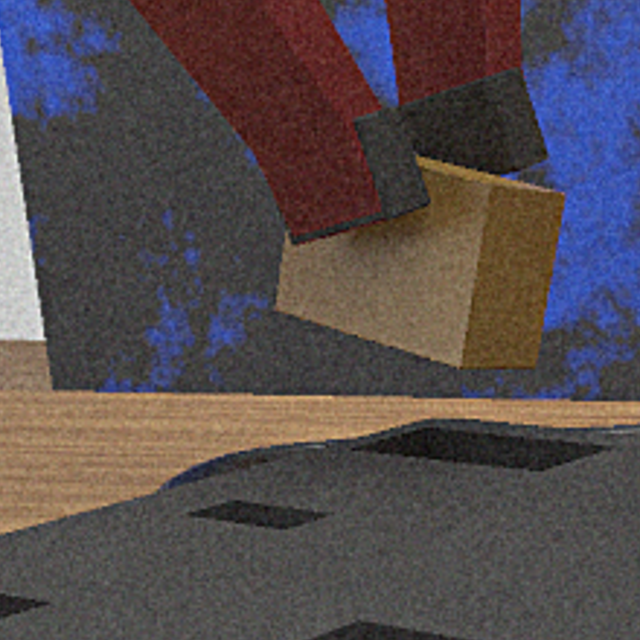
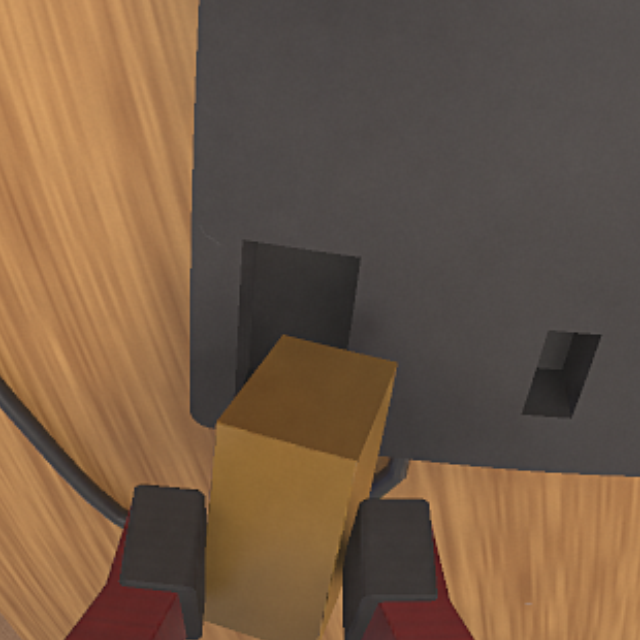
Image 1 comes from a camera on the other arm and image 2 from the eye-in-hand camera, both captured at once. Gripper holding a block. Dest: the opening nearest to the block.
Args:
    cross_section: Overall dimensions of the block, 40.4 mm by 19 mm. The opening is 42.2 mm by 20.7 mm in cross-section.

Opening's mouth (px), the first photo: (480, 448)
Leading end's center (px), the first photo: (404, 339)
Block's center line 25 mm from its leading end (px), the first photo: (428, 185)
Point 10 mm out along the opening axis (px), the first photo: (475, 389)
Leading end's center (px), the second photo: (322, 448)
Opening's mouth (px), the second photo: (292, 343)
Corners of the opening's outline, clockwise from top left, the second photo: (242, 239), (361, 257), (335, 431), (233, 414)
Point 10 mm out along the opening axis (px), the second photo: (283, 377)
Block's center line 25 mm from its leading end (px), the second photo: (276, 538)
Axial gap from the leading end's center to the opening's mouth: 19.2 mm
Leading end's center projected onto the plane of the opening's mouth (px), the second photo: (335, 378)
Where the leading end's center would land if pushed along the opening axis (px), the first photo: (414, 454)

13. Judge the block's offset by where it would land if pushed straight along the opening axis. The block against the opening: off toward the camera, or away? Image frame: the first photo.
toward the camera

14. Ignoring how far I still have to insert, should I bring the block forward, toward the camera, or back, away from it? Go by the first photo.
I should bring it back.

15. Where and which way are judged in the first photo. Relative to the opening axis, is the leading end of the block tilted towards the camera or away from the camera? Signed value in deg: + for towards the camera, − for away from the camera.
+0.1

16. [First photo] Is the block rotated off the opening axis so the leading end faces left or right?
Left
